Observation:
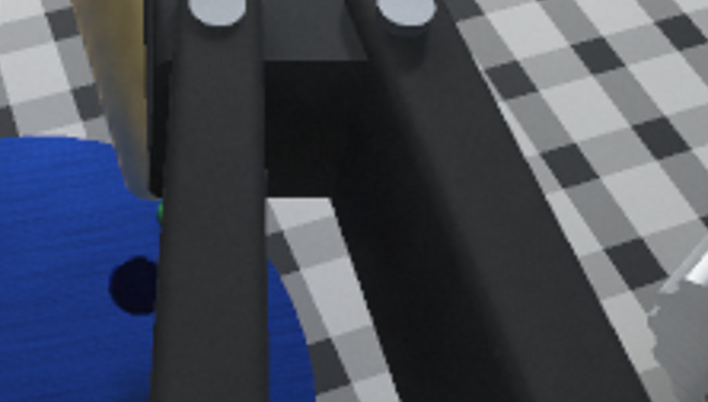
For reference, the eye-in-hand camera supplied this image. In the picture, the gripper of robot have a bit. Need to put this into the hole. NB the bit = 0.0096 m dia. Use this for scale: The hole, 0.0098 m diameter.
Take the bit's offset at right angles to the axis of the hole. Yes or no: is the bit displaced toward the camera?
Yes

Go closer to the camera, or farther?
Farther.

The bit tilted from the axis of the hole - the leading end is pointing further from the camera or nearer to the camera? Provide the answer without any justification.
nearer

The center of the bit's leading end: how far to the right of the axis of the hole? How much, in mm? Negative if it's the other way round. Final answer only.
2.1

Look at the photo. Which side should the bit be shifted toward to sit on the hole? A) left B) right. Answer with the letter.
A
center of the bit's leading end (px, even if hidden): (157, 175)
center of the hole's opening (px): (139, 284)
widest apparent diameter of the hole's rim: 59 px
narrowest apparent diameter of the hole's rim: 56 px
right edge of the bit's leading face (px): (184, 173)
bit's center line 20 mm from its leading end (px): (132, 83)
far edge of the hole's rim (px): (141, 257)
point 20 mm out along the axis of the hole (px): (141, 224)
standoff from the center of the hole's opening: 38.8 mm
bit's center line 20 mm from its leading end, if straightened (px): (161, 92)
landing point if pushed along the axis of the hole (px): (151, 301)
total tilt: 12°
